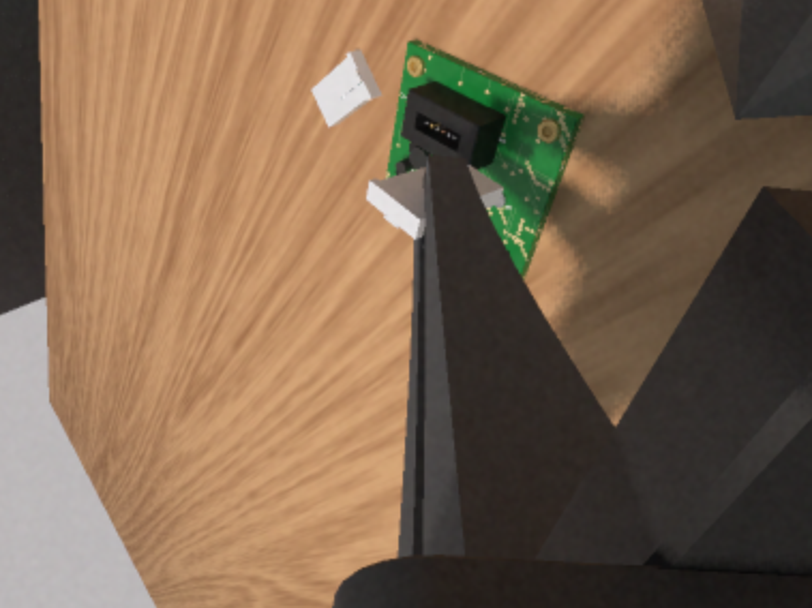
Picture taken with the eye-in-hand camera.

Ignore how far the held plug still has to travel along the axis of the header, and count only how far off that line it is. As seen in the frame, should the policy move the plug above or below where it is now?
Above
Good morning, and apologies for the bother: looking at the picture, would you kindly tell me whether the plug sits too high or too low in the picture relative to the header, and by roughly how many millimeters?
Too low, by 16 mm
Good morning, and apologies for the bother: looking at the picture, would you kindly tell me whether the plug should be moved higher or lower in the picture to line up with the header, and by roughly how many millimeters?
Higher, by 16 mm
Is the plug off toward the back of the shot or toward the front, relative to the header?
Toward the front
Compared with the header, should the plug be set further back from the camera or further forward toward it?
Further back
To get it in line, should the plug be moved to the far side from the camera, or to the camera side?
To the far side from the camera, 17 mm.
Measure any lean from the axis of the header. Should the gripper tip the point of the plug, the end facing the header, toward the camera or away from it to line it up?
Away from it
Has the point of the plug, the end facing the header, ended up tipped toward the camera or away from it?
Toward the camera
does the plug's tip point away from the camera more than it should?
no
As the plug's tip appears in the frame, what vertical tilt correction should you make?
Tip tilted up
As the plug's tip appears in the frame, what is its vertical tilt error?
Tip tilted down
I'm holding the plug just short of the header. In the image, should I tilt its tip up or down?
Up
